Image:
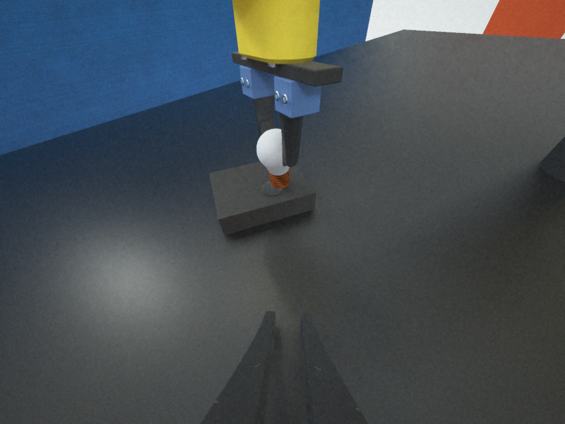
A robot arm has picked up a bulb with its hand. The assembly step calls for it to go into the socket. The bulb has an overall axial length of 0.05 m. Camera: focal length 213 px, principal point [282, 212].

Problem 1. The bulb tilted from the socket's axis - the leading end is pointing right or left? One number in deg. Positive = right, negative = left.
3.0

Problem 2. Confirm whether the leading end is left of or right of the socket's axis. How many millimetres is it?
Right, 7 mm

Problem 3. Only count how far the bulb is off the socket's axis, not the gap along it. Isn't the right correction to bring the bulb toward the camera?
Yes

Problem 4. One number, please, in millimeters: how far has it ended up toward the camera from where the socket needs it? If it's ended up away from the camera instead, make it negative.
-3 mm

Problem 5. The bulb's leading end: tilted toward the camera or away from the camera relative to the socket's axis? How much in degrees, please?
Away, 10.5°

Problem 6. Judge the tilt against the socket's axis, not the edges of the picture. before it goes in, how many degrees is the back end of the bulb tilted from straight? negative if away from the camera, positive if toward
+10.5°

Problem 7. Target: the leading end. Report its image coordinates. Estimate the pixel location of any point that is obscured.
[280, 181]

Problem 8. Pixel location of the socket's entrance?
[272, 186]

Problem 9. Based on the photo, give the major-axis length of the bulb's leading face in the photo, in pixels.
18 px

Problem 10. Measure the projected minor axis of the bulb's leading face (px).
13 px

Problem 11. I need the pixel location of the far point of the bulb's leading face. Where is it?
[279, 175]

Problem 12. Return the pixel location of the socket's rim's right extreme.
[283, 186]

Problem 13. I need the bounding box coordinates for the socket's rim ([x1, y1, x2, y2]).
[261, 180, 283, 193]

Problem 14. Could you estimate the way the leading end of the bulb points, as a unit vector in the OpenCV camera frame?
[0.08, 0.54, 0.84]

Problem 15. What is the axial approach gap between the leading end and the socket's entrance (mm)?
2 mm

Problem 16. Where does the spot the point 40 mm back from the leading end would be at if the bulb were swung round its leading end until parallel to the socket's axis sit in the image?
[277, 138]

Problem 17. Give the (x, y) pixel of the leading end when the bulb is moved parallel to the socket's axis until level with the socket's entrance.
[280, 183]
